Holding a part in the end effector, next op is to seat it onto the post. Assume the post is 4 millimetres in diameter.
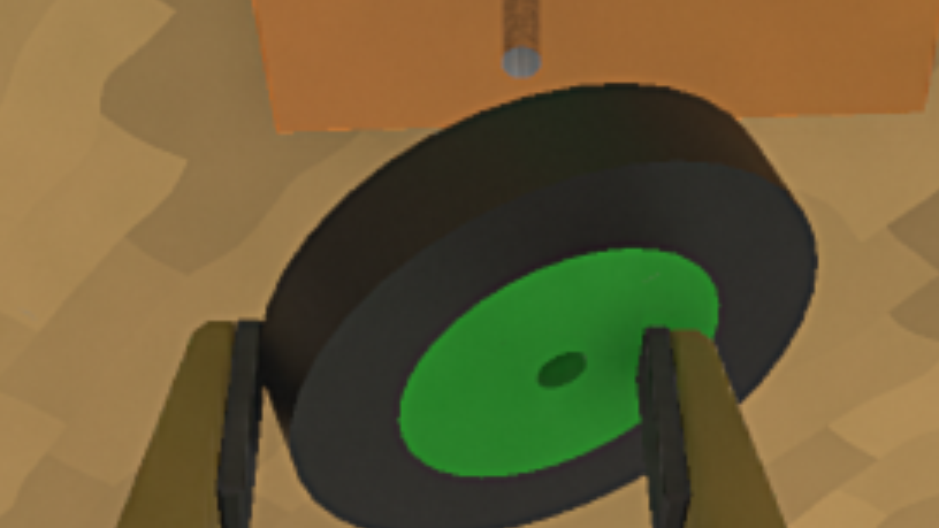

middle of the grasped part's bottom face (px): (518, 285)
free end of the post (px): (521, 62)
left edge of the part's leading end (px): (258, 367)
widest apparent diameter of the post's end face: 39 px
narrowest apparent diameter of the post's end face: 31 px
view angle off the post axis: 38 deg
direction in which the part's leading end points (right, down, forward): [-0.35, -0.72, 0.60]
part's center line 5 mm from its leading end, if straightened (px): (518, 327)
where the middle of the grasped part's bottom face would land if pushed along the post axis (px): (518, 64)
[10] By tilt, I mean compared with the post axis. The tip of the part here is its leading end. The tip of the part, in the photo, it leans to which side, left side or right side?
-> left
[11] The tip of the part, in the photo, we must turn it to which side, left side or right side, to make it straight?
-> right
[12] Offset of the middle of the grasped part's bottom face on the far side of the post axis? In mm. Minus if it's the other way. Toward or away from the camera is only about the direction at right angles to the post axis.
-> 0
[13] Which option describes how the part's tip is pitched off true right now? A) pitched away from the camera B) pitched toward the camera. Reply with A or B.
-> B
